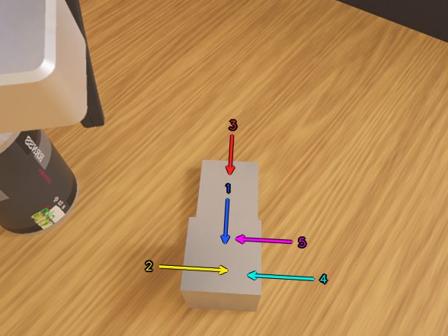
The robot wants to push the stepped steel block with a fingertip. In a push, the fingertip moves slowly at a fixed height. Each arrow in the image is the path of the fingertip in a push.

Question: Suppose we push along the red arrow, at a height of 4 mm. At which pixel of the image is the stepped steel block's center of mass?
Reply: (225, 244)

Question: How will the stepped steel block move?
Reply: It slides along with almost no turn.
